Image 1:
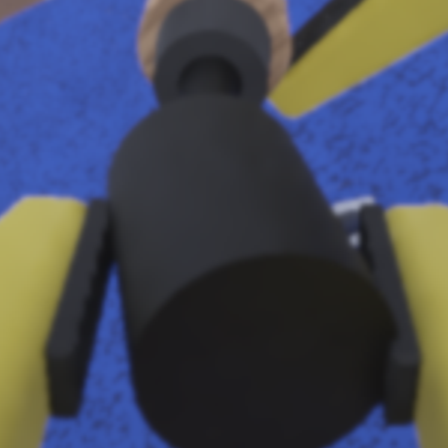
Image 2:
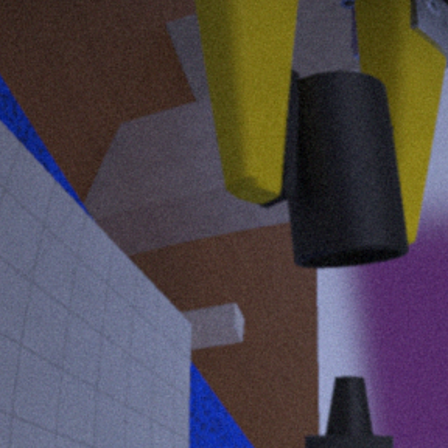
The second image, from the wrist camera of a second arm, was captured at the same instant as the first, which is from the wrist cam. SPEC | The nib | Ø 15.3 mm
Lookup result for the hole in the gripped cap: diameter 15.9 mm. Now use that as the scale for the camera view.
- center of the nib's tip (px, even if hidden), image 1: (207, 114)
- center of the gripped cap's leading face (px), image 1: (205, 185)
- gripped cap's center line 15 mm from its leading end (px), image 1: (232, 265)
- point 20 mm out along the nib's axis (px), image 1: (199, 197)
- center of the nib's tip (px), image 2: (349, 377)
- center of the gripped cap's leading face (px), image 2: (351, 258)
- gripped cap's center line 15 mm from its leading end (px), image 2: (341, 171)
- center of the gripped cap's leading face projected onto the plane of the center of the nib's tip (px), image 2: (351, 376)
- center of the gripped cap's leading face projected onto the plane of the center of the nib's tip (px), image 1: (212, 107)

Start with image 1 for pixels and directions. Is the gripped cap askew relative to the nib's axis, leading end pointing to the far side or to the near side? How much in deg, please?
2 degrees to the far side

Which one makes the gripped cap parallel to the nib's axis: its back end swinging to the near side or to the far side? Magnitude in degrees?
2 degrees to the far side

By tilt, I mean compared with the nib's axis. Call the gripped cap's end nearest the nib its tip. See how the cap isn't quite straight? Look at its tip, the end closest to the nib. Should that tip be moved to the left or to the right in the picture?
Right

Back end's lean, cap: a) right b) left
a

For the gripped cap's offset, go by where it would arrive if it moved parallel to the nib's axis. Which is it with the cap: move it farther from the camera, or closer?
Move it farther from the camera, 0.9 mm.

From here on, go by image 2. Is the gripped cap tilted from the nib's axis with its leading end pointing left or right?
right

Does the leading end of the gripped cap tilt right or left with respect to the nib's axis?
right
